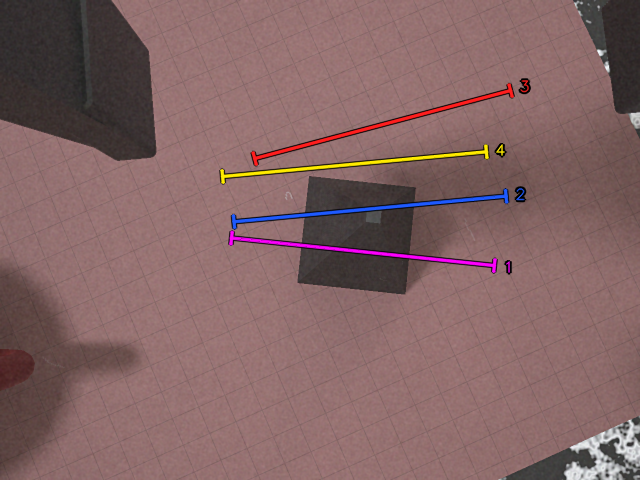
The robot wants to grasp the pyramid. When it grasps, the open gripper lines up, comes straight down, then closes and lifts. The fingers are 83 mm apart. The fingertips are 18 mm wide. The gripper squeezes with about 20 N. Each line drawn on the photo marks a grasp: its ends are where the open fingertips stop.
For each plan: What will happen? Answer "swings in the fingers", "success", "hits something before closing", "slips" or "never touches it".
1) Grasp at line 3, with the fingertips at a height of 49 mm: never touches it
